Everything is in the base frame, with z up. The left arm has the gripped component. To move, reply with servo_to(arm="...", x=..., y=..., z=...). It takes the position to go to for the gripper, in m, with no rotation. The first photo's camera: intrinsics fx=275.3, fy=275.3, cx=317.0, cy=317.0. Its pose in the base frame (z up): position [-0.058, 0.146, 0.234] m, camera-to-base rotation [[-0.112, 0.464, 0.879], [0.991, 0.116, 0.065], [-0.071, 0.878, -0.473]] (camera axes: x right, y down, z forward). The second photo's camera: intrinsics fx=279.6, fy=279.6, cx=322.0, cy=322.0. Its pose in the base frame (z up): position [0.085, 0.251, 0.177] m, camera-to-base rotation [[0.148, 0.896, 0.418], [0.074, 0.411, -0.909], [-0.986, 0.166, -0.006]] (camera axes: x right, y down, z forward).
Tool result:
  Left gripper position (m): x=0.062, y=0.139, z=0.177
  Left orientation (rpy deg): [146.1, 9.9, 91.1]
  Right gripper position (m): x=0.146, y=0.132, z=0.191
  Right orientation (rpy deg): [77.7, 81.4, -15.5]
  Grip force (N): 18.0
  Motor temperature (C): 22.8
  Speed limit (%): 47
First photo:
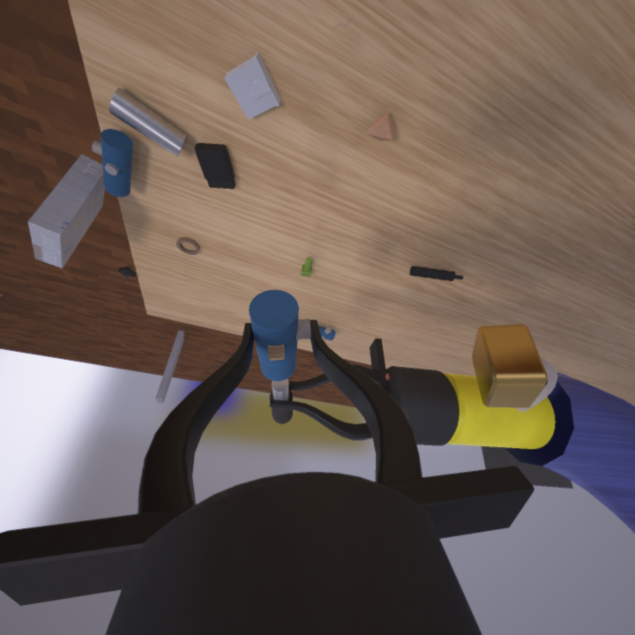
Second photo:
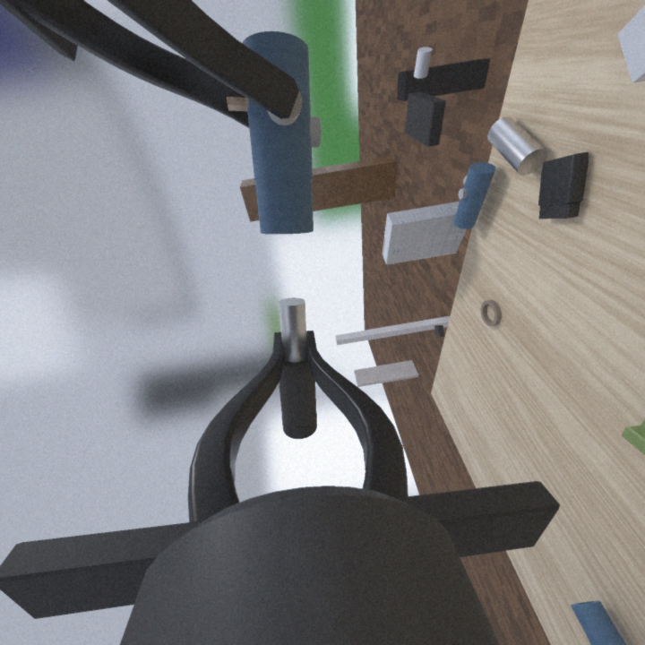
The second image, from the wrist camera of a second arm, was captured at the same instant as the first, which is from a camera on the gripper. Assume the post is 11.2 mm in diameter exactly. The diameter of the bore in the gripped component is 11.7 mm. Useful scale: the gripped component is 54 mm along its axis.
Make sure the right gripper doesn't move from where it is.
servo_to(arm="right", x=0.146, y=0.132, z=0.191)
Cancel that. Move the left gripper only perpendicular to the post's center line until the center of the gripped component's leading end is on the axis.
servo_to(arm="left", x=0.062, y=0.139, z=0.177)
